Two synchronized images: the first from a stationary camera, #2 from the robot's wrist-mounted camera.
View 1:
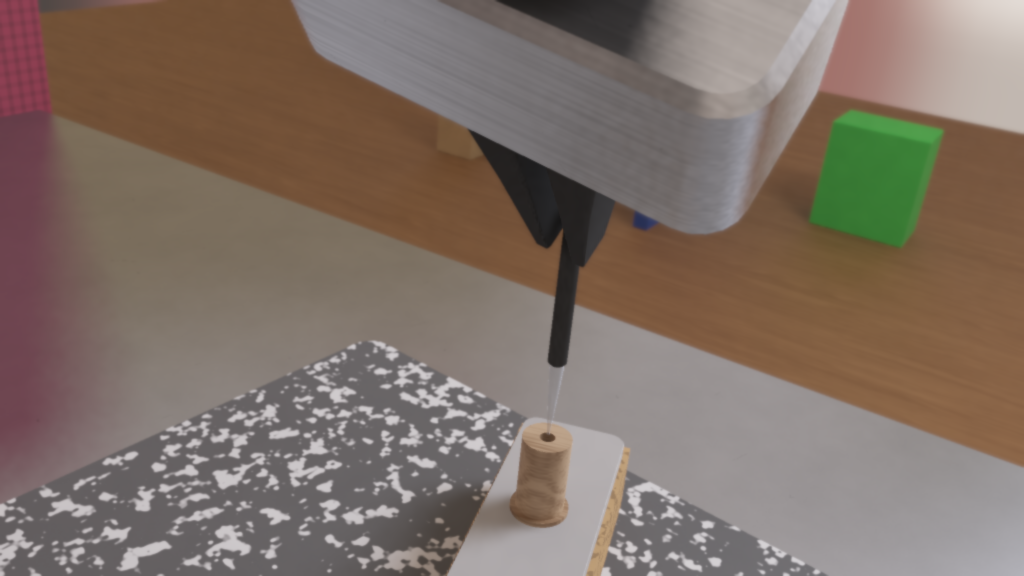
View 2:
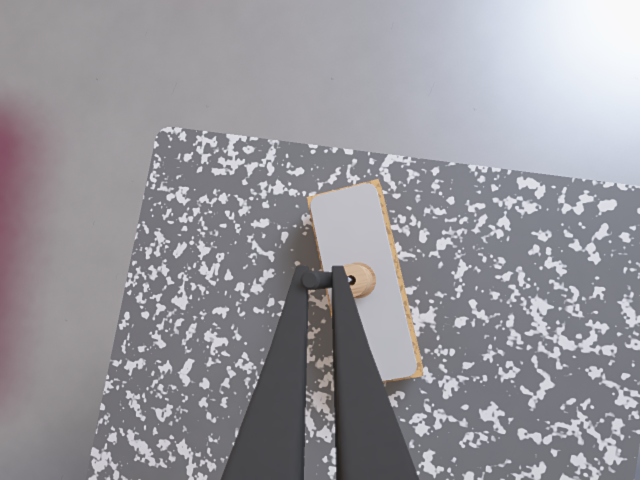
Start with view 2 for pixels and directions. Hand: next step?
It's lined up and straight, so push it straight in.
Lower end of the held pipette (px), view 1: [548, 433]
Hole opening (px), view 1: [547, 437]
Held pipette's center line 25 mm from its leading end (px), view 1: [555, 378]
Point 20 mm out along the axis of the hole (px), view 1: [552, 393]
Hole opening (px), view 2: [350, 280]
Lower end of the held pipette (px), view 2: [350, 279]
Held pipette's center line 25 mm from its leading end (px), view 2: [343, 279]
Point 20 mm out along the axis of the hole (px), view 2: [345, 280]
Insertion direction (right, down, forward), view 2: [0.21, 0.08, 0.97]
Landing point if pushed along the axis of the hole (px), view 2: [350, 279]
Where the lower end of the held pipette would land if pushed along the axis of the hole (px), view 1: [547, 436]
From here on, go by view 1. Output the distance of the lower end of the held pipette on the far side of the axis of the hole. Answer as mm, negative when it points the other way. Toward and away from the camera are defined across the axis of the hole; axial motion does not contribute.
0.2
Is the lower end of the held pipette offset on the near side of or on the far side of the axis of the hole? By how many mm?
Far side, 0.2 mm
